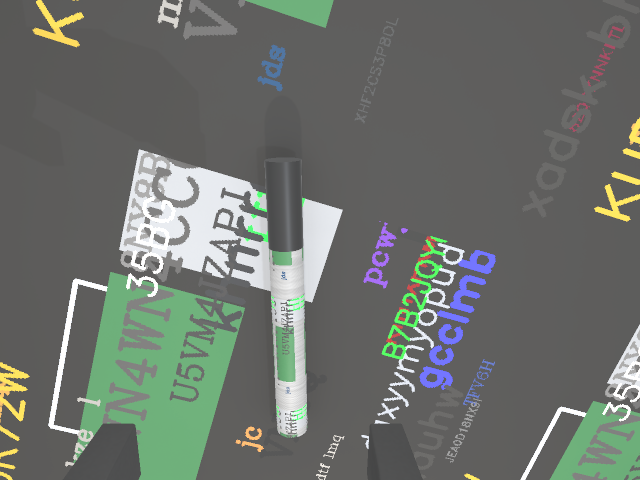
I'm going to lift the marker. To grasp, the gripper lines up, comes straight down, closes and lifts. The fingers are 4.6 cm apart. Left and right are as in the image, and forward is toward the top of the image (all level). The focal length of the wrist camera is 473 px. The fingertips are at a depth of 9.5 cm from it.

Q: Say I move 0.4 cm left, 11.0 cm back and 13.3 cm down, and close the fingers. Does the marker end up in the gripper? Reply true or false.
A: false
